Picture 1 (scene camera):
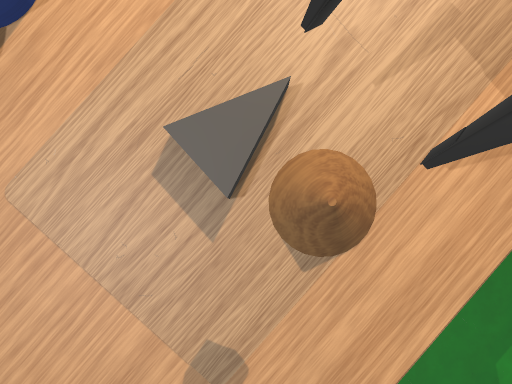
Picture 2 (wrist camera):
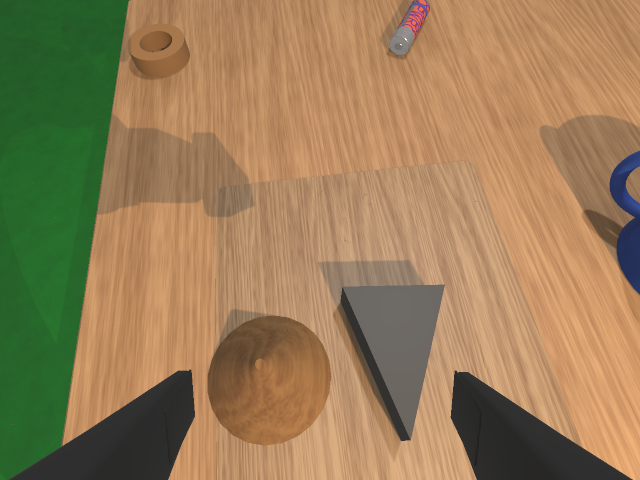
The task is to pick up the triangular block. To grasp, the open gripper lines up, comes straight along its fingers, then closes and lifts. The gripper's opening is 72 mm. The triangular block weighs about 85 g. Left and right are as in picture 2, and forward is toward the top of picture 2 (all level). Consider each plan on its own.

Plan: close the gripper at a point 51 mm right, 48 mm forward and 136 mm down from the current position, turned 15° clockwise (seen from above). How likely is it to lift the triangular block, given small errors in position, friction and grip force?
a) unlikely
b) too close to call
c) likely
b

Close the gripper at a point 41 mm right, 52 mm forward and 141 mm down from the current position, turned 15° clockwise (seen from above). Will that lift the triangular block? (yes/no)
yes

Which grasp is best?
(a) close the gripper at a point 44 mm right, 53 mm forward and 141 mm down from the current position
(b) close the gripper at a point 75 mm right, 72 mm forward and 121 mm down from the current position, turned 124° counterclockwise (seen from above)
(a)

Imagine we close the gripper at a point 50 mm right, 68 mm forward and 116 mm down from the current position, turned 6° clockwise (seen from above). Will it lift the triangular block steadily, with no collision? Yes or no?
No

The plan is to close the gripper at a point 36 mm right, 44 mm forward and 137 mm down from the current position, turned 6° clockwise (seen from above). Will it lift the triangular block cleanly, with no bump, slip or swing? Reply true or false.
true

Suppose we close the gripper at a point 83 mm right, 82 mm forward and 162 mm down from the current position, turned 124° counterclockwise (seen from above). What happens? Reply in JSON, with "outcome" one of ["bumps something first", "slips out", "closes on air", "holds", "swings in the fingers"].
{"outcome": "bumps something first"}
